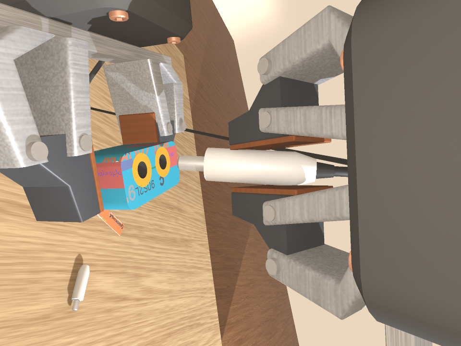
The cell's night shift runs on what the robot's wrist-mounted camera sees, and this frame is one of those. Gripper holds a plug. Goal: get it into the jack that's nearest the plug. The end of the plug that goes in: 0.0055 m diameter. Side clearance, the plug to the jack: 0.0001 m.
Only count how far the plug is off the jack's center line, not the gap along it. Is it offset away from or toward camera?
Toward

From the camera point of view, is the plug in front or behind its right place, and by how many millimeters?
In front, 1.3 mm

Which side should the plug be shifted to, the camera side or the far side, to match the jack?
The far side, 1.3 mm.

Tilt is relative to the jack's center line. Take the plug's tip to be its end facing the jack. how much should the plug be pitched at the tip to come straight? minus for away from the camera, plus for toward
-6.1°

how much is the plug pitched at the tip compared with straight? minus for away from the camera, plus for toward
+6.1°

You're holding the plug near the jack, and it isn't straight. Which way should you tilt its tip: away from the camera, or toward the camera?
away

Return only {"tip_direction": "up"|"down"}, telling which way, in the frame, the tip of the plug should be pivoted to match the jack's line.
{"tip_direction": "down"}

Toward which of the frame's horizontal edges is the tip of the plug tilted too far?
Toward the top edge
